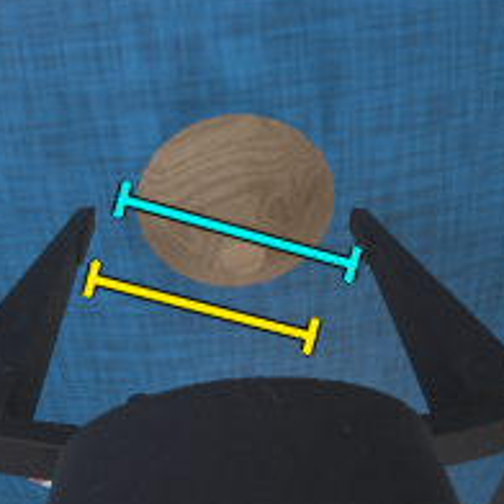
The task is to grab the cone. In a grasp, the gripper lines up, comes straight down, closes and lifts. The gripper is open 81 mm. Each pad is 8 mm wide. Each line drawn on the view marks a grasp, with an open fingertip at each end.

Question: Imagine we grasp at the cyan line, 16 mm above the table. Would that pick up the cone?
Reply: No
